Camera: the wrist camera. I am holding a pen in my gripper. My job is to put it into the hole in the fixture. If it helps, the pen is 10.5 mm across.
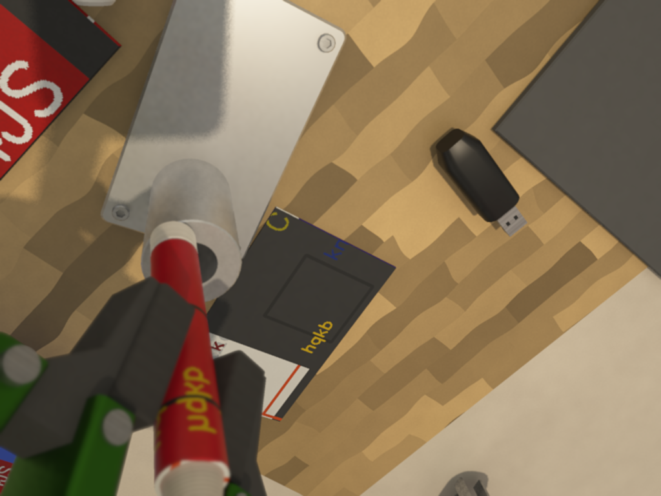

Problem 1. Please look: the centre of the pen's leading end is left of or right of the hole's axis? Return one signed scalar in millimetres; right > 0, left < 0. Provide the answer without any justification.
-4.7
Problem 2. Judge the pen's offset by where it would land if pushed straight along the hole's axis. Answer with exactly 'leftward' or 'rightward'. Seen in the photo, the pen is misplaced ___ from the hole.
leftward
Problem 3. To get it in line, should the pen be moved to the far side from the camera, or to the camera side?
To the far side from the camera, 7.7 mm.
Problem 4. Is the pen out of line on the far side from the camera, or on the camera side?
On the camera side, 7.7 mm.
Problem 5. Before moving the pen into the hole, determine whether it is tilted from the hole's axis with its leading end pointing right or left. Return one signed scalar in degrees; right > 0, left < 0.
-4
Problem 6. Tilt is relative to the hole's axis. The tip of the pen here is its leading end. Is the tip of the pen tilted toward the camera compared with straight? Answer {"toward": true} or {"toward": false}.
{"toward": true}
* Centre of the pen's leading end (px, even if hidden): x=173, y=238
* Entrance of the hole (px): x=192, y=264
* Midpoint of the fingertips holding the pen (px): x=193, y=339
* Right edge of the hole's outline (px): x=217, y=264
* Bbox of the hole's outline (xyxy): [166, 242, 217, 285]
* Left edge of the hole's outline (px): x=166, y=264
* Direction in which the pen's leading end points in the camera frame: [-0.27, -0.54, 0.80]
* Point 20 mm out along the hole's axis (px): x=193, y=310
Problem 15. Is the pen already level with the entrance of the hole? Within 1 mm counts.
Yes
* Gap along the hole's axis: 0.5 mm
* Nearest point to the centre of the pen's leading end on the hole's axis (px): x=192, y=265
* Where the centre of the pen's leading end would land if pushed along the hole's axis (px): x=173, y=237
